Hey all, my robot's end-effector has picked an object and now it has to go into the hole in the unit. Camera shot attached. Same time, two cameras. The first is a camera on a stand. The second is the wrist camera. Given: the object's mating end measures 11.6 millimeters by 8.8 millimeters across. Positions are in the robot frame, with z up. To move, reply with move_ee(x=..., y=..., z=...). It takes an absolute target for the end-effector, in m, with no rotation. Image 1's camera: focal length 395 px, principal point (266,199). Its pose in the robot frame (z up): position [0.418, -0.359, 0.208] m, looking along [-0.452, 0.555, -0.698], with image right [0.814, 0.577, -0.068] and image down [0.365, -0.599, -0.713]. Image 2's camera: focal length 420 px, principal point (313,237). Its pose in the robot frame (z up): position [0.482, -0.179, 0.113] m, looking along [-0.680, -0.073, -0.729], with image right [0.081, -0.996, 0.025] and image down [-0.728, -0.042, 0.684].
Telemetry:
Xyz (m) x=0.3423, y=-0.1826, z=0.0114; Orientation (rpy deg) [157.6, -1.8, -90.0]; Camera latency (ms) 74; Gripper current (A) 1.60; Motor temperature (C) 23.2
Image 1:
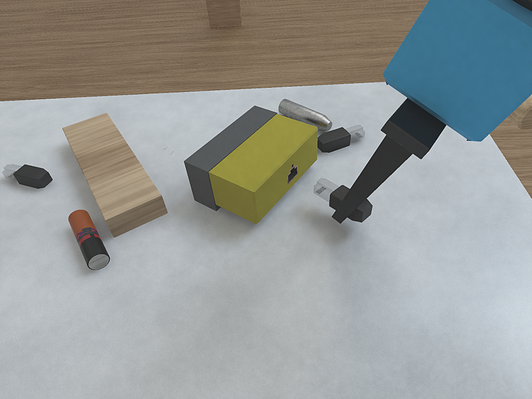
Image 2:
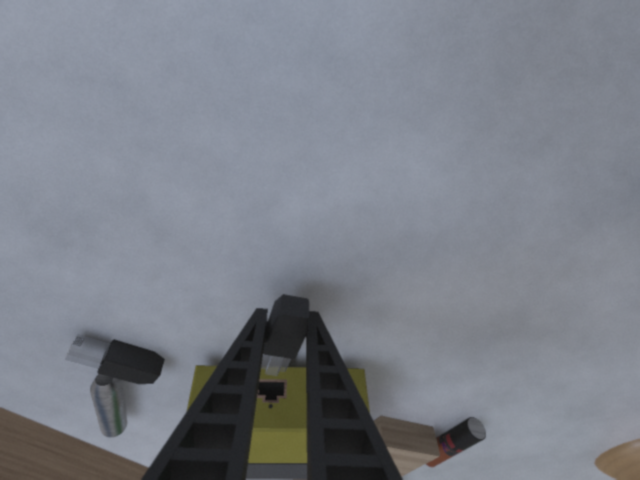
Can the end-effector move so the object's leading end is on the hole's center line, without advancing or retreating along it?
move_ee(x=0.3423, y=-0.1826, z=0.0115)
